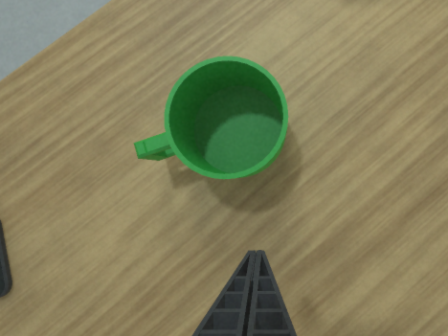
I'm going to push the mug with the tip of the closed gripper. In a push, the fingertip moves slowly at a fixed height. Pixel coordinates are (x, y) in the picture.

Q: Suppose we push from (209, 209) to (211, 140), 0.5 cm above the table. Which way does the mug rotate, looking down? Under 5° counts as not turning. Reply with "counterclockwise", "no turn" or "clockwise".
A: clockwise

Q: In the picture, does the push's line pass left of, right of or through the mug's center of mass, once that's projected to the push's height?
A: Left of it

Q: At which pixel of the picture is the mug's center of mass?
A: (227, 126)

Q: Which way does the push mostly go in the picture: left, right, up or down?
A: up
